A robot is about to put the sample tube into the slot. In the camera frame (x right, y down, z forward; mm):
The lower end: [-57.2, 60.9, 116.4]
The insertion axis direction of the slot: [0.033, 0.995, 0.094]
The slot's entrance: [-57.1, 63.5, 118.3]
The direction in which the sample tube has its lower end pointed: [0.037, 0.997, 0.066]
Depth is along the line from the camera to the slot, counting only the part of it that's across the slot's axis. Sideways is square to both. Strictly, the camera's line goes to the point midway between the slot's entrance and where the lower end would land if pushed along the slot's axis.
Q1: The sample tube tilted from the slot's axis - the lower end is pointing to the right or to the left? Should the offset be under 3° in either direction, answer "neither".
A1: neither

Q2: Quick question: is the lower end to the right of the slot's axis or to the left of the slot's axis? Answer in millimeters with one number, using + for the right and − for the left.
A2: -0.8

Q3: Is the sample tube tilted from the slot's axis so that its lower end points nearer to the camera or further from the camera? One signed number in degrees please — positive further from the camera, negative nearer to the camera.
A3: -2

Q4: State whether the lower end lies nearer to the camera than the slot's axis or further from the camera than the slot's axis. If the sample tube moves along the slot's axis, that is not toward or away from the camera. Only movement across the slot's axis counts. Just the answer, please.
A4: Nearer
